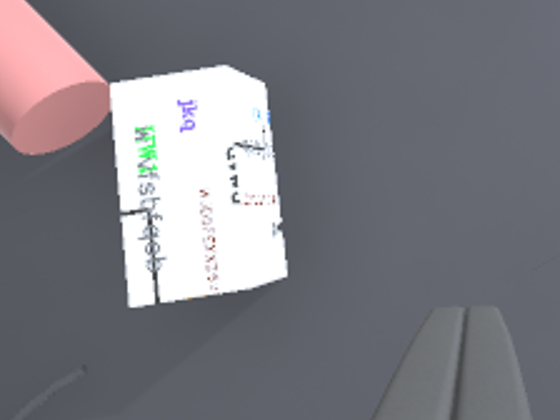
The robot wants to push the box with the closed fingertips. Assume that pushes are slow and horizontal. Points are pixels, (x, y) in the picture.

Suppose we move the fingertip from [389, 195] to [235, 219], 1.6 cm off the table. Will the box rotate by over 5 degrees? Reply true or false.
true

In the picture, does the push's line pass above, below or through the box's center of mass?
Below it

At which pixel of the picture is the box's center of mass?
[203, 185]

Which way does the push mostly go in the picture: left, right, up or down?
left
